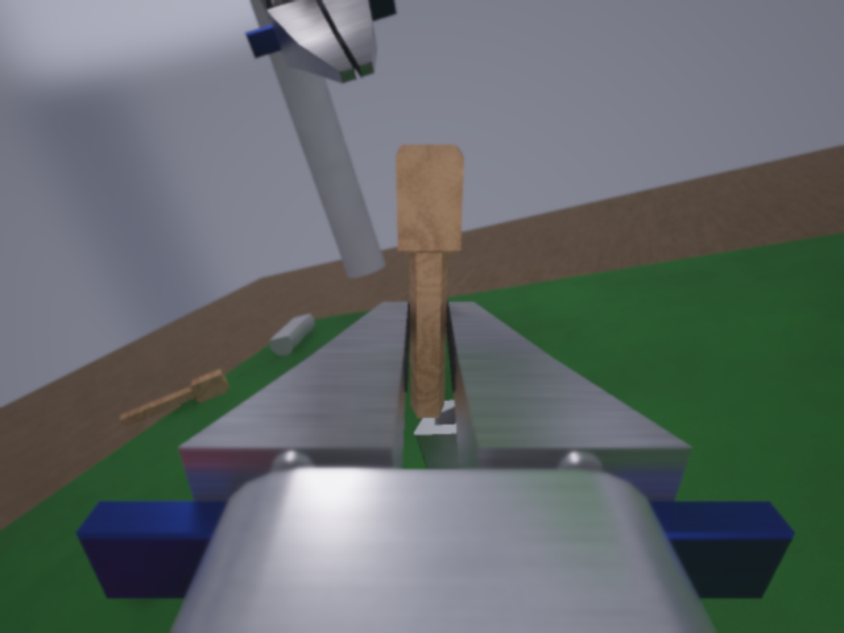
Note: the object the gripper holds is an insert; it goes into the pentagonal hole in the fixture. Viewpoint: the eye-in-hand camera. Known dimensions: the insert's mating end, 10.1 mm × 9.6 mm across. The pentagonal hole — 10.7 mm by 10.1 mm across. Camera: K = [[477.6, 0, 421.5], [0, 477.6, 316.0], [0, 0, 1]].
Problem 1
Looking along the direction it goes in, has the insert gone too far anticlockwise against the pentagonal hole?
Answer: Yes
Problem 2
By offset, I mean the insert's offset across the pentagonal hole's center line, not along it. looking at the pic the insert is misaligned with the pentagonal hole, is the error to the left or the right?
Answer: to the left
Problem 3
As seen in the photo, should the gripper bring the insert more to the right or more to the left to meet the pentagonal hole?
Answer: It should bring it more to the right.
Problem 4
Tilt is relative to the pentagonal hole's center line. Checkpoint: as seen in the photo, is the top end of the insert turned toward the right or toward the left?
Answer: right
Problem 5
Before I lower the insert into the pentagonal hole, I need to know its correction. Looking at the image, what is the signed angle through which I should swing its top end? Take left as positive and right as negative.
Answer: 15°
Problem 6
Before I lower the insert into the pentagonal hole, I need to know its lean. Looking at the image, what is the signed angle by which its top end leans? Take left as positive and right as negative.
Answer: -15°
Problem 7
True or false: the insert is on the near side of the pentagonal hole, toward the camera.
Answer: True
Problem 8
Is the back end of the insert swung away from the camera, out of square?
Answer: No
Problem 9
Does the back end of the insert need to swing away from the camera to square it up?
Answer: Yes
